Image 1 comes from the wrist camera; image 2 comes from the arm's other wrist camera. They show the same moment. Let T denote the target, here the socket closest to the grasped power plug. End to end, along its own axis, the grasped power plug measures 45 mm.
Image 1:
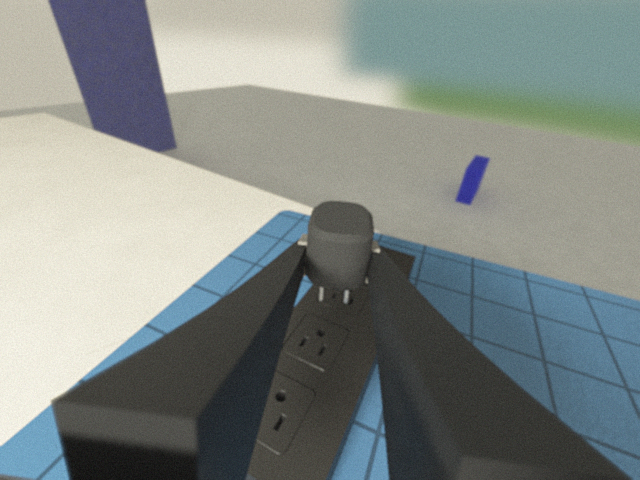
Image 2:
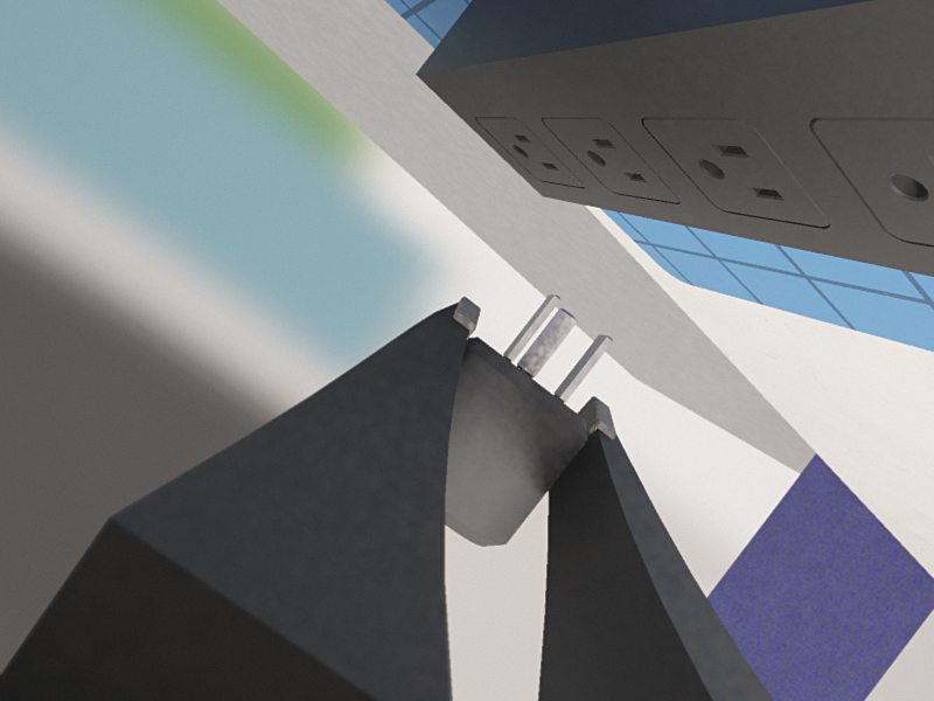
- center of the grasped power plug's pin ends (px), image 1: (334, 291)
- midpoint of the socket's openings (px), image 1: (316, 339)
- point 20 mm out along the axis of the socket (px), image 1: (318, 317)
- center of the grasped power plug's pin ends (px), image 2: (575, 315)
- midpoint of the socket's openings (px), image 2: (730, 171)
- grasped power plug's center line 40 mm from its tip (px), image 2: (452, 474)
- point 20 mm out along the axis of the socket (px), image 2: (670, 250)
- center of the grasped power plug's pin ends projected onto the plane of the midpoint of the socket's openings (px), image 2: (703, 147)
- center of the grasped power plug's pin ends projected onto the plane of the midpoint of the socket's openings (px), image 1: (328, 341)
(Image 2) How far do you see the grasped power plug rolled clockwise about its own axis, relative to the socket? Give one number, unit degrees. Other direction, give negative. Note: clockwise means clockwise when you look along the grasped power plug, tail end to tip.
-21
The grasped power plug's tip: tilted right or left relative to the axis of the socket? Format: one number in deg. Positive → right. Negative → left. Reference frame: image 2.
1
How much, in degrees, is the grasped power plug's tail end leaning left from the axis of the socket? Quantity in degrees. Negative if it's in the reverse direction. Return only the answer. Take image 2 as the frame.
1
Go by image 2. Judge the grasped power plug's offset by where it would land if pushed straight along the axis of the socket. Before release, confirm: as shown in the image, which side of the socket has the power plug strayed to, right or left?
Left
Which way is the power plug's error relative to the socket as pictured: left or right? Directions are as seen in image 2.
Left
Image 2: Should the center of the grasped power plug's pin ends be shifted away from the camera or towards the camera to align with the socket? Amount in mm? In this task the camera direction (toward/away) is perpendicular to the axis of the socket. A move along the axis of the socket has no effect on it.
away, 2.2 mm
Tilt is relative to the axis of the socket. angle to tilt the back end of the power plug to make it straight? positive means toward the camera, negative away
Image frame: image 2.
+2°
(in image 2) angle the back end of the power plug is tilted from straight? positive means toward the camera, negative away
-2°
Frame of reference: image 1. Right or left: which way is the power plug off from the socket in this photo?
It's off to the right.
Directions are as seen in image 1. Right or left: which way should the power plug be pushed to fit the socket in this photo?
It should be pushed to the left.
